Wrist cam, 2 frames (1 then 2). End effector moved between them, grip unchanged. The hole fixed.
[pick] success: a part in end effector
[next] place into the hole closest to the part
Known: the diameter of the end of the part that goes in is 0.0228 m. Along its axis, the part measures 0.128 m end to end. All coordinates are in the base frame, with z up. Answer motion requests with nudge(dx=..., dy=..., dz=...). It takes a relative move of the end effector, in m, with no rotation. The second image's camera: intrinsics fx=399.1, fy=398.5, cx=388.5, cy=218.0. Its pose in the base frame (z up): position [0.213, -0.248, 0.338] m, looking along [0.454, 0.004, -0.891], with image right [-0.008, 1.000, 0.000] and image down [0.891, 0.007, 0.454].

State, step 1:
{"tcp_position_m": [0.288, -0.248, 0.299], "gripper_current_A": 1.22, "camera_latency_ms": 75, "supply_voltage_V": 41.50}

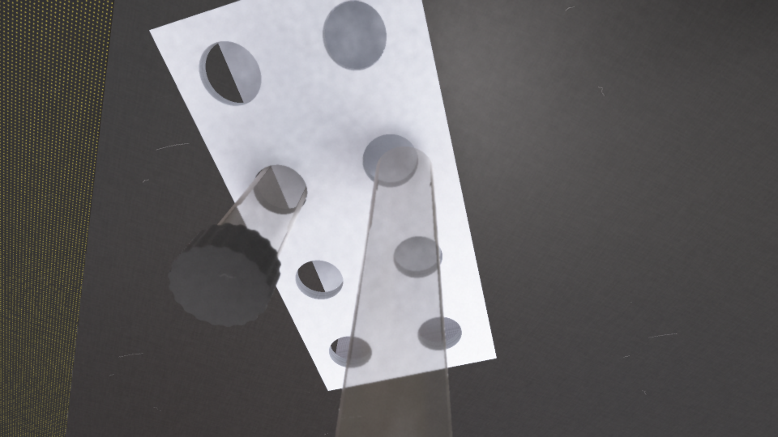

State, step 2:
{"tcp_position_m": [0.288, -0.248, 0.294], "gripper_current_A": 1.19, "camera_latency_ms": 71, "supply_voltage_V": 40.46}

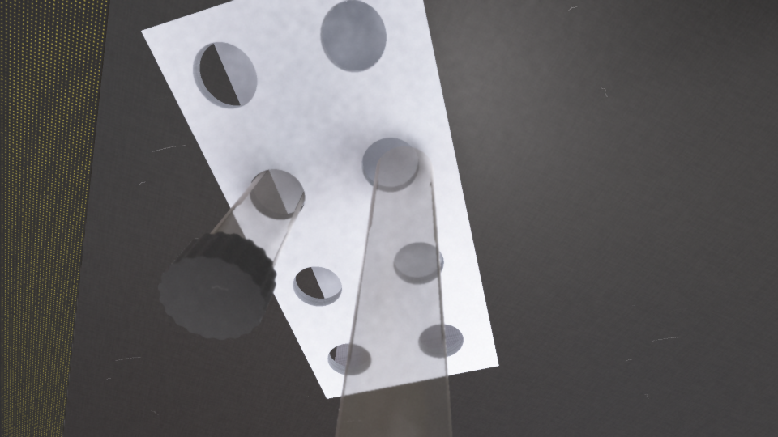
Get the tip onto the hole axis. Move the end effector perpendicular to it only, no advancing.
nudge(dx=0.001, dy=-0.006, dz=0.000)
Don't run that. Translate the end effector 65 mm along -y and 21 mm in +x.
nudge(dx=0.021, dy=-0.065, dz=0.000)
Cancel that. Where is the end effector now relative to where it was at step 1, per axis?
[0.000, 0.000, -0.005]
